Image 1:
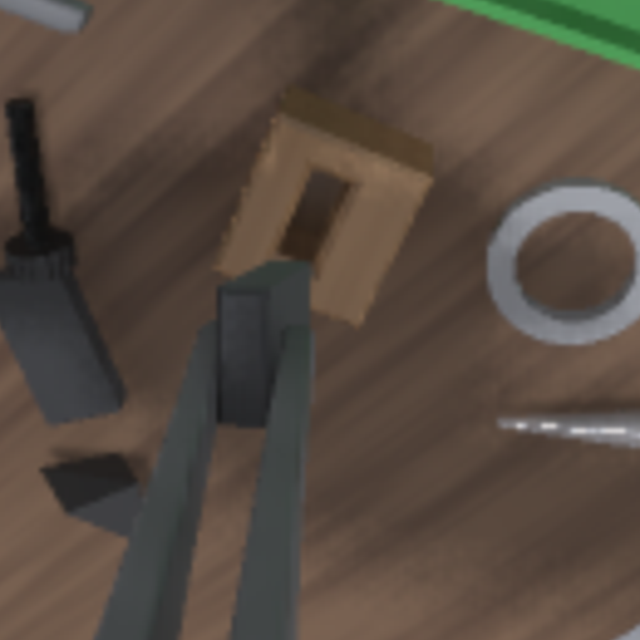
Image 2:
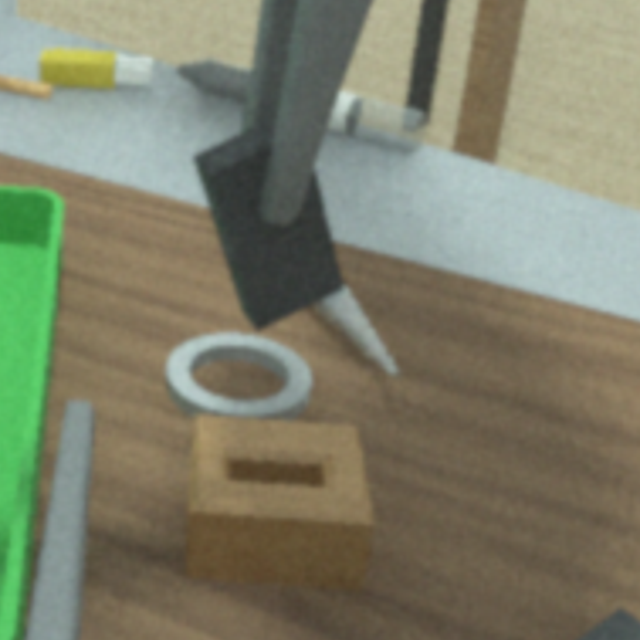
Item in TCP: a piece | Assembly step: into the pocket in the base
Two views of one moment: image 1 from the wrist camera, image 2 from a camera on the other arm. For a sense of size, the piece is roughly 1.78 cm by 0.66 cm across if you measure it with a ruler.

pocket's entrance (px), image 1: (312, 222)
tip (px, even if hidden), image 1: (289, 318)
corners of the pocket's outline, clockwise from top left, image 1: (312, 170), (351, 186), (312, 271), (274, 256)
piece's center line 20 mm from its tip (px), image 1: (265, 338)
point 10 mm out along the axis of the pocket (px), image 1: (307, 246)
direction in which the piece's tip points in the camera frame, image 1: [0.05, 0.03, 1.00]
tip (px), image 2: (293, 303)
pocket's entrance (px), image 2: (277, 467)
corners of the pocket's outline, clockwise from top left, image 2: (229, 451), (324, 458), (327, 483), (229, 475)
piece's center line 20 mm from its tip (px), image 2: (269, 218)
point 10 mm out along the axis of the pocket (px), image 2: (282, 424)
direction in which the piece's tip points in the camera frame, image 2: [0.26, 0.78, 0.57]
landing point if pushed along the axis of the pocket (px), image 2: (273, 468)
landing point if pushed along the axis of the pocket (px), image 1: (311, 217)
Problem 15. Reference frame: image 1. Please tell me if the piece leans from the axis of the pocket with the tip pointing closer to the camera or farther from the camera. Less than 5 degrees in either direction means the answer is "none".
farther
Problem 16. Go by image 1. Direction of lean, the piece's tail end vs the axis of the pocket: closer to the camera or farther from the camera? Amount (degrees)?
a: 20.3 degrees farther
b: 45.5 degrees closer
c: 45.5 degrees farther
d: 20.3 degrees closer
d
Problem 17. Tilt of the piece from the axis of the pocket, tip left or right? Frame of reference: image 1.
right
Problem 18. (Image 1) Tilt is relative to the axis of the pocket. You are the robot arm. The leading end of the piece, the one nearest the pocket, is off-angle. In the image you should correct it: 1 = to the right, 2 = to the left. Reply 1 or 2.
2
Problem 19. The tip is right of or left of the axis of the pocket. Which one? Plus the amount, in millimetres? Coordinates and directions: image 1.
0 mm
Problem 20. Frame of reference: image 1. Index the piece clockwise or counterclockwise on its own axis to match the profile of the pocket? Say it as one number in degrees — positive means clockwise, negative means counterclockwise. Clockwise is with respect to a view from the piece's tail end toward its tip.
23.1
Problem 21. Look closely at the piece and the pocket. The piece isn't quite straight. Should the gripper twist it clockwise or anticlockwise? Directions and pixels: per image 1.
clockwise
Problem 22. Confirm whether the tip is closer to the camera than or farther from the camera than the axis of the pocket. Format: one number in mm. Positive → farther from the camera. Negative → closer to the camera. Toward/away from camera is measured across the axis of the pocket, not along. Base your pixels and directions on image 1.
-1
